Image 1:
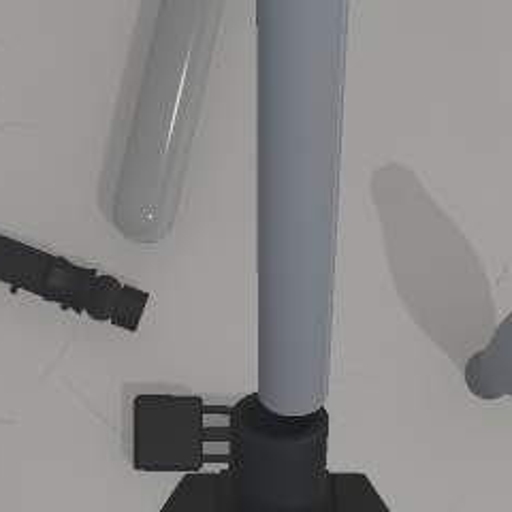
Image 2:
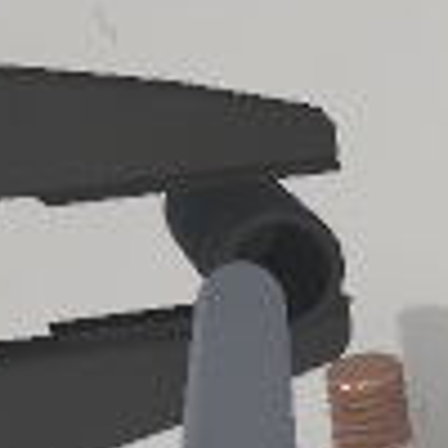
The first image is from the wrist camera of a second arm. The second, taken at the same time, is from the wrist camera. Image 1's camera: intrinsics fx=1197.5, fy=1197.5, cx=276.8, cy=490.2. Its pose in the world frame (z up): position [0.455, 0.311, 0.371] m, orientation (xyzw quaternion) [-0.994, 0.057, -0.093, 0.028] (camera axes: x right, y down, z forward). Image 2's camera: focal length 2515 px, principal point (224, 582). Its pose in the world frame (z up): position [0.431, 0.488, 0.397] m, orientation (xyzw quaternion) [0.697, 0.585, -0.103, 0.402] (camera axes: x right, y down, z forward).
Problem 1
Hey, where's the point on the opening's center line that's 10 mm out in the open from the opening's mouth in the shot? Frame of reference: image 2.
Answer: (298, 291)

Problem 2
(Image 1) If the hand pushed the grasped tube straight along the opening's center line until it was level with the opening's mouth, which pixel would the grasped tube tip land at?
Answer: (290, 438)

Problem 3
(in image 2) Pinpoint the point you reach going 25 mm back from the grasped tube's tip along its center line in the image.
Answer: (239, 362)

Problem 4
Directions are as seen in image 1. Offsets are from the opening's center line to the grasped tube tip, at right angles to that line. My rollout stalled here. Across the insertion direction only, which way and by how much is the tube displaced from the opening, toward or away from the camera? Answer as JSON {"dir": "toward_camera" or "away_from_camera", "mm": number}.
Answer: {"dir": "toward_camera", "mm": 5}

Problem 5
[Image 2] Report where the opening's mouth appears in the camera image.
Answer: (280, 272)

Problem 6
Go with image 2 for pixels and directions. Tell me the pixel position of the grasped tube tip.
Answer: (240, 306)

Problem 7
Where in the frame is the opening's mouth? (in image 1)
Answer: (279, 414)

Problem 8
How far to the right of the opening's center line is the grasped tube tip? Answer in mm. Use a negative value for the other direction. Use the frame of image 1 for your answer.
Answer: 2

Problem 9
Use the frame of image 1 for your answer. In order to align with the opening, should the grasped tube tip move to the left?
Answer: Yes

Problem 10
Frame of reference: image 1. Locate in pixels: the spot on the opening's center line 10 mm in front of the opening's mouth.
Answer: (281, 346)

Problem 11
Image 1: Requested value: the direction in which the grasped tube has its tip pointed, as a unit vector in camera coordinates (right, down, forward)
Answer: [-0.01, 0.69, 0.73]

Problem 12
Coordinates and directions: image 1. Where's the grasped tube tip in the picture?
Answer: (293, 392)

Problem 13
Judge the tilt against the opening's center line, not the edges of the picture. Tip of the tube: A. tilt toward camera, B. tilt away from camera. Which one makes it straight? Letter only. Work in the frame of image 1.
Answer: A

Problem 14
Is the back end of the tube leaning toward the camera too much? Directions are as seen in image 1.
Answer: Yes

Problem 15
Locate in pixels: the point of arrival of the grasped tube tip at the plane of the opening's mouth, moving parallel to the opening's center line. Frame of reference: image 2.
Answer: (230, 292)
